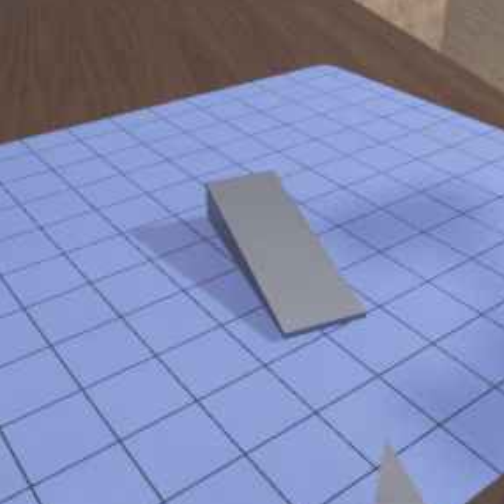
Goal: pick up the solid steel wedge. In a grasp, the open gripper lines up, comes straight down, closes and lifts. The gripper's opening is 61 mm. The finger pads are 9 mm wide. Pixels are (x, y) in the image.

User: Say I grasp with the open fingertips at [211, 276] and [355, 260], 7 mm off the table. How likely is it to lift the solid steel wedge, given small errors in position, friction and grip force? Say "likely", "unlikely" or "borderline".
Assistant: borderline
